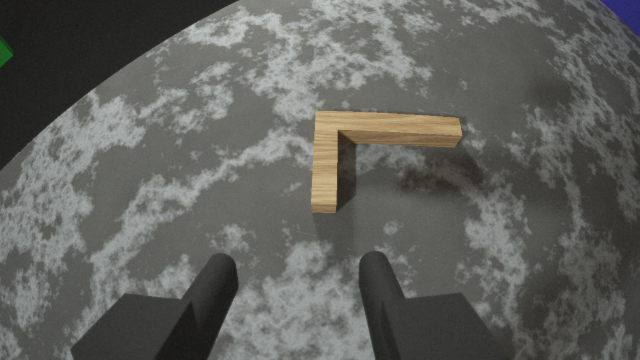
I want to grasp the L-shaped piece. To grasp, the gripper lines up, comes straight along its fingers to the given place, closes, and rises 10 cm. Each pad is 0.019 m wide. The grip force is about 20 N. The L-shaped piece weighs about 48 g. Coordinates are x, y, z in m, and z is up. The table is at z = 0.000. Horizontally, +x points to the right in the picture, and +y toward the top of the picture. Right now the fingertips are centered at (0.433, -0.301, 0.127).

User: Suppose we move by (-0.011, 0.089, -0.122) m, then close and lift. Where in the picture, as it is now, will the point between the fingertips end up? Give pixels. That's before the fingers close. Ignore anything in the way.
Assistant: (298, 184)

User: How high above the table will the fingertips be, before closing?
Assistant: 0.006 m

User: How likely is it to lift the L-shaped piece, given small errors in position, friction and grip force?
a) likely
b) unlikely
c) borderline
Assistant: b
